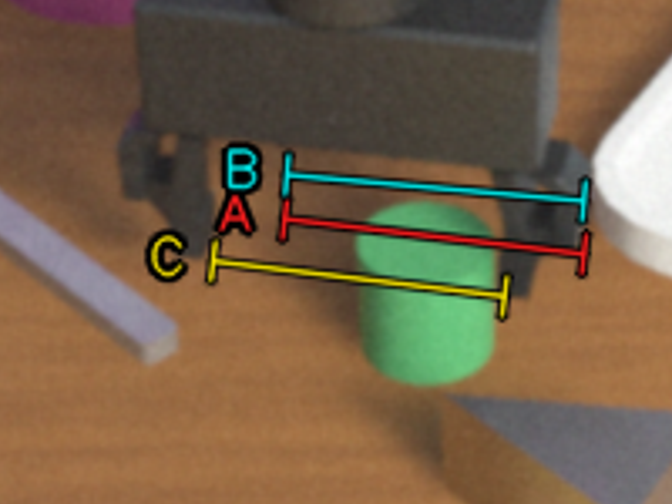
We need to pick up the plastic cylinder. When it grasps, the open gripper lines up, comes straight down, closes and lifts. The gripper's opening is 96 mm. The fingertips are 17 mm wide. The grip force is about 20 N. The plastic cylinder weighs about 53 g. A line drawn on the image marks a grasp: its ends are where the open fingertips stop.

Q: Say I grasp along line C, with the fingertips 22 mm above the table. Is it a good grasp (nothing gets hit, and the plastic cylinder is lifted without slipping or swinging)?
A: Yes
